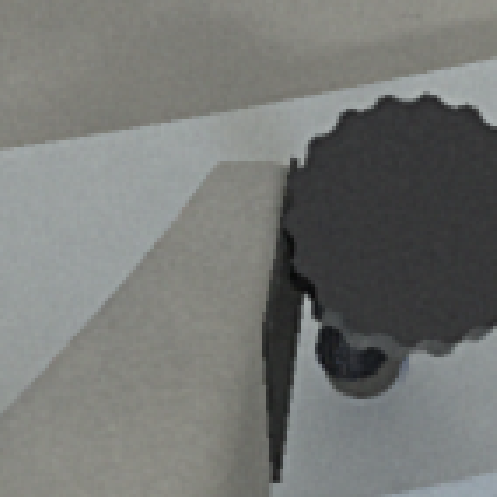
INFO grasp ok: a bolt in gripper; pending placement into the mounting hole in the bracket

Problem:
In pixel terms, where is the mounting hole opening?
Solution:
(362, 359)
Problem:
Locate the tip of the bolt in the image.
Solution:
(350, 347)
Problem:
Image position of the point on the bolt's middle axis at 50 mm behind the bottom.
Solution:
(411, 232)
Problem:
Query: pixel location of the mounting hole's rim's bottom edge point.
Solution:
(362, 396)
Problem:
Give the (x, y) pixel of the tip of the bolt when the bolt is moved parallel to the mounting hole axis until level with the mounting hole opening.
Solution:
(354, 367)
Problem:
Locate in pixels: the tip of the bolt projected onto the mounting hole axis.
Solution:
(359, 339)
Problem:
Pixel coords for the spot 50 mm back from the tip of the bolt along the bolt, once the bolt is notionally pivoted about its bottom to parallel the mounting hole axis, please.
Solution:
(324, 178)
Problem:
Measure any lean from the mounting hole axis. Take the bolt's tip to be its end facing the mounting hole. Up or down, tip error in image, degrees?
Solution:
Up 5°
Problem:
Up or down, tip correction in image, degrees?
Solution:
Down 5°
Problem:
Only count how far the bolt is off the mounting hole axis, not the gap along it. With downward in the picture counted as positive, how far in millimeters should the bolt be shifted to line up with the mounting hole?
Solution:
-0.9 mm
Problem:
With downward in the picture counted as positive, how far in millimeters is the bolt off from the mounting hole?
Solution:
+0.9 mm
